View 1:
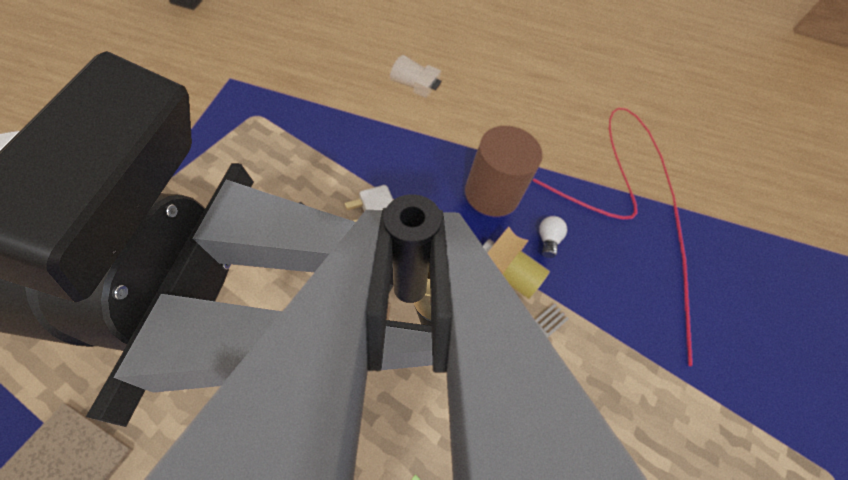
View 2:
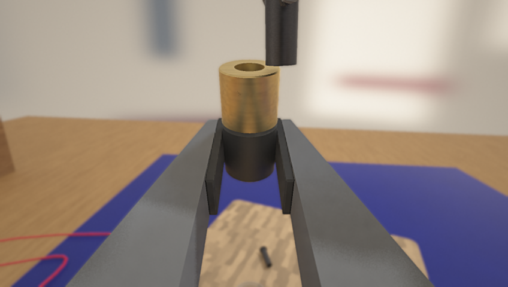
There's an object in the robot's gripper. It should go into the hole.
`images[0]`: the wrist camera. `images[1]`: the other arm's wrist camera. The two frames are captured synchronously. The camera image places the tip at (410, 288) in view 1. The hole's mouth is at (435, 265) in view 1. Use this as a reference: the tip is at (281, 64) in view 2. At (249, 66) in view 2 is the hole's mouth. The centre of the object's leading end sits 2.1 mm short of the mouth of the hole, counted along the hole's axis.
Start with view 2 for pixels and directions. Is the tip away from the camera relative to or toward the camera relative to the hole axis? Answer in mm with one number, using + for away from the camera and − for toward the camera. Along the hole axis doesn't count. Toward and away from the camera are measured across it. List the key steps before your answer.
View 2: tip at (281, 64), hole at (249, 66)
View 1: tip at (410, 288), hole at (435, 265)
Let g be the gap along the axis, d the offset away from view 2's camera, and s the offset to the right in view 2
s ≈ 9.2 mm
In view 2 it looks 0.6 mm out along the axis: 0.96 g + 0.27 d - 0.02 s = 0.6
In view 1 it looks -8.0 mm across the axis (right is positive): 0.91 d - 0.41 s = -8.0
Solving: g = 2.1 mm, d = -4.6 mm
=> -4.6
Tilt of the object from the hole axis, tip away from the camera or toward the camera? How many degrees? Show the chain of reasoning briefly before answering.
If it were straight, the object would be seen about 75° from end-on
It's seen about 85° from end-on
Its back end leans 85 - 75 = 10° away from the camera, so its tip points toward the camera
=> 10 degrees toward
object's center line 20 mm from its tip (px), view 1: (411, 248)
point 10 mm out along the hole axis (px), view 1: (431, 246)
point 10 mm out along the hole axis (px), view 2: (249, 31)
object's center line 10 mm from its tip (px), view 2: (281, 25)
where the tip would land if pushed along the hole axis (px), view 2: (280, 72)
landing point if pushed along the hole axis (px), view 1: (411, 291)
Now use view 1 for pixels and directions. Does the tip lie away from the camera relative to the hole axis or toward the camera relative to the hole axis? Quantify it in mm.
5.9 mm toward
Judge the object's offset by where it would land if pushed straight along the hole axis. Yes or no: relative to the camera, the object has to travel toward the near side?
No
